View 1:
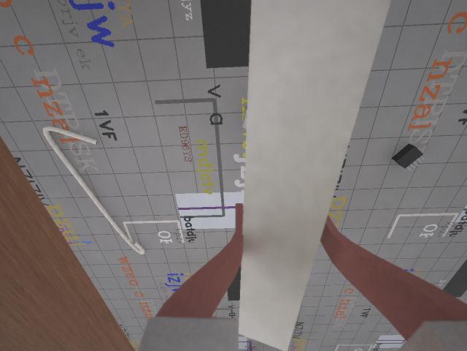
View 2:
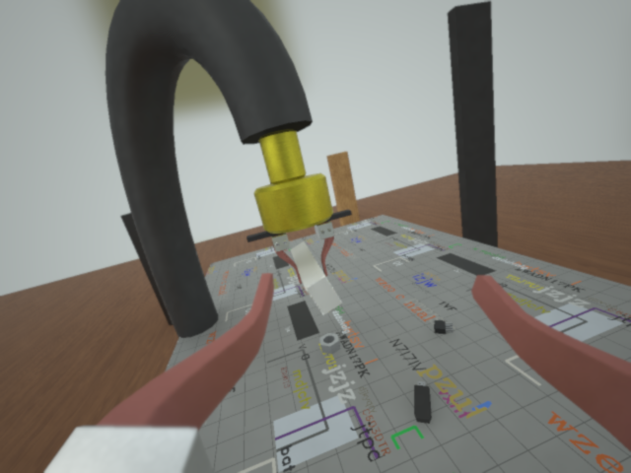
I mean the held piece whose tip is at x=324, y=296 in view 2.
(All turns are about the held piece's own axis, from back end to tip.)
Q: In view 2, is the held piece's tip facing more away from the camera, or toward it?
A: Toward

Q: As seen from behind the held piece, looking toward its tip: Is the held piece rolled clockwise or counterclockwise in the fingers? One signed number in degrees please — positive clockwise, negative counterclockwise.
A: +18

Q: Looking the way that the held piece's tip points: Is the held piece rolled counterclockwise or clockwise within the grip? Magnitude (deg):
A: Clockwise, 18 degrees
